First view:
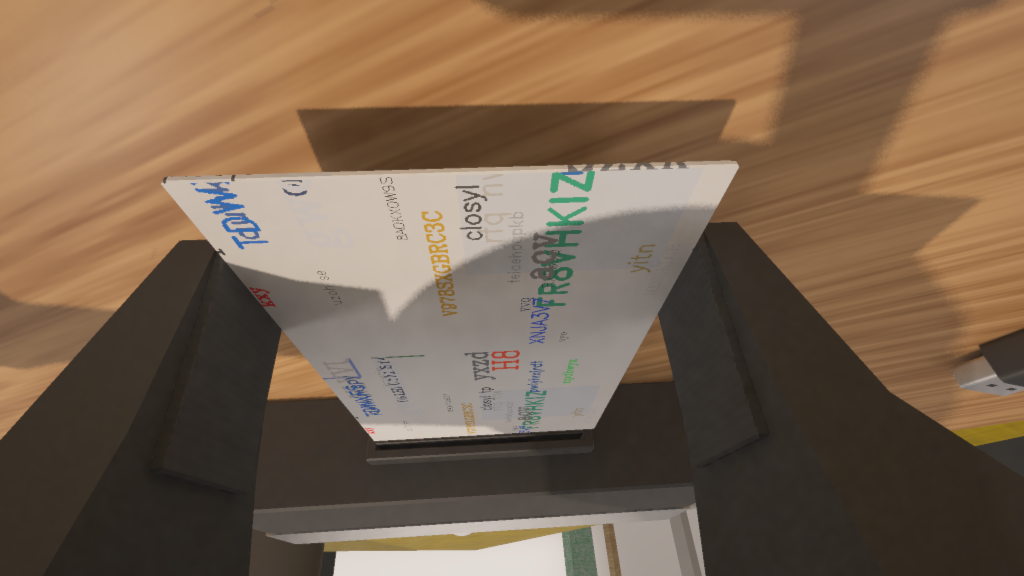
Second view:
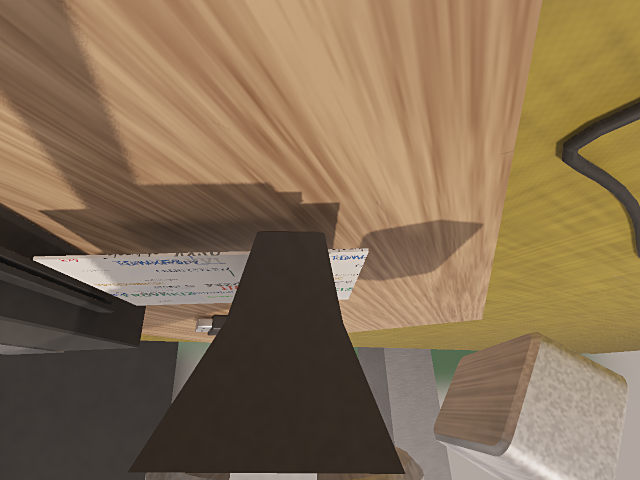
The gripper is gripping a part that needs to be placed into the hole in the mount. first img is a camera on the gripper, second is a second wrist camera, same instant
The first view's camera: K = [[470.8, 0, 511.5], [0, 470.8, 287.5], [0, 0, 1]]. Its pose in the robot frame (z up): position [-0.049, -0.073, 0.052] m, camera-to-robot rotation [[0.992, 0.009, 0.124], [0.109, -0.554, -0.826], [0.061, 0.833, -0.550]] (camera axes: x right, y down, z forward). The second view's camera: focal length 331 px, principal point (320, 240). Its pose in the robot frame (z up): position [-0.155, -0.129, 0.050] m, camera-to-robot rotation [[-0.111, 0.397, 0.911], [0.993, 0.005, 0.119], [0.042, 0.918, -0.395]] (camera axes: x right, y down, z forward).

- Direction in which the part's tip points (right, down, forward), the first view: [-0.02, 0.55, 0.84]
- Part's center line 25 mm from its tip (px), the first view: (481, 397)

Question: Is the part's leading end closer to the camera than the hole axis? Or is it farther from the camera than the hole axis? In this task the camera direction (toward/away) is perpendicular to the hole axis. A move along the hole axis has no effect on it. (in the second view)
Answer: Farther
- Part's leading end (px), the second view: (96, 286)
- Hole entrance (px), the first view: (481, 441)
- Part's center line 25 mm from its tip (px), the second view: (173, 284)
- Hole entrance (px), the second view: (65, 284)

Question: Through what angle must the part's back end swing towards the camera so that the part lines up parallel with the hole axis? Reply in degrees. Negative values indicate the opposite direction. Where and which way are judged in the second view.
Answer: 0
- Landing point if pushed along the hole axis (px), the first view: (486, 443)
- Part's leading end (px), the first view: (485, 433)
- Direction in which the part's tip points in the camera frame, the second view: [-1.00, 0.02, -0.03]
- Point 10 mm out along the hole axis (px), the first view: (479, 429)
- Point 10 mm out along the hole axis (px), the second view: (96, 283)
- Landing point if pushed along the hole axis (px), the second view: (67, 287)

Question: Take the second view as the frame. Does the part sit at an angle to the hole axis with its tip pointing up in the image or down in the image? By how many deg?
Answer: 0 degrees

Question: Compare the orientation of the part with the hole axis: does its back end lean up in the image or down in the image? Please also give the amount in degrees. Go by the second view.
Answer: 0 degrees
